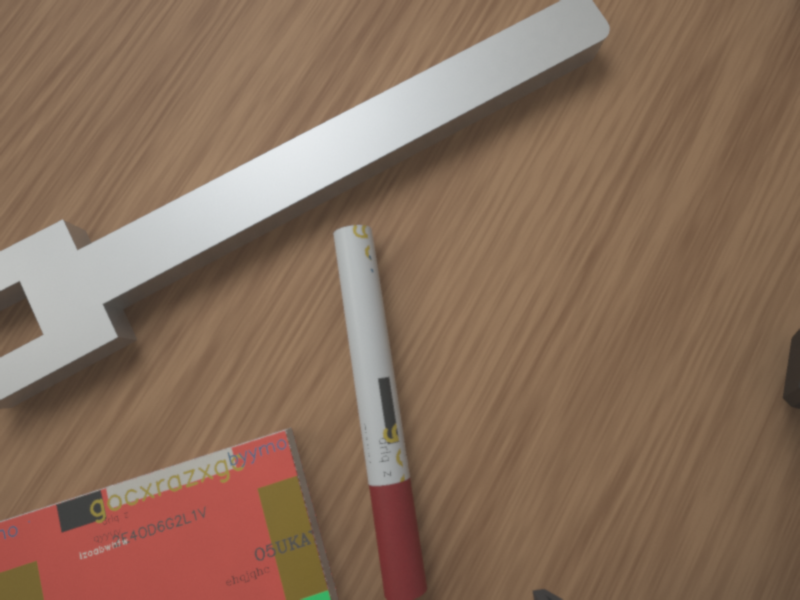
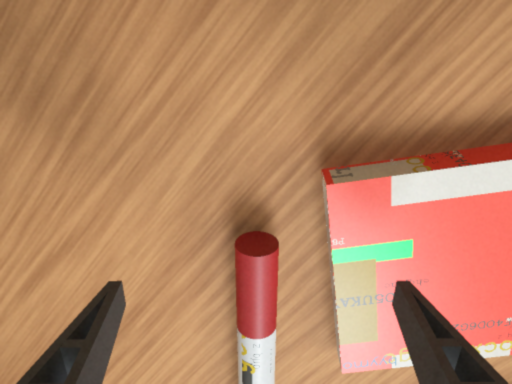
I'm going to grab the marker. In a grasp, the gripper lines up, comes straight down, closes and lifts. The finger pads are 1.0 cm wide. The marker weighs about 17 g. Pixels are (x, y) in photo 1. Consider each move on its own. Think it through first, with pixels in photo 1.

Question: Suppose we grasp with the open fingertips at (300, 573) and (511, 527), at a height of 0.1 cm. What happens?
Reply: Way in: a finger hits the notebook at (296, 599).
Answer: A finger hits the notebook on the way in.

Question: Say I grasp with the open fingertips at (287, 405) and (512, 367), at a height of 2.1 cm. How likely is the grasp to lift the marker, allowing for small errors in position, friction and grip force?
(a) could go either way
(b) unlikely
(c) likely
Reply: Way in: clear.
Between the pads: nothing. They close 0.5 cm short of it.
Answer: b
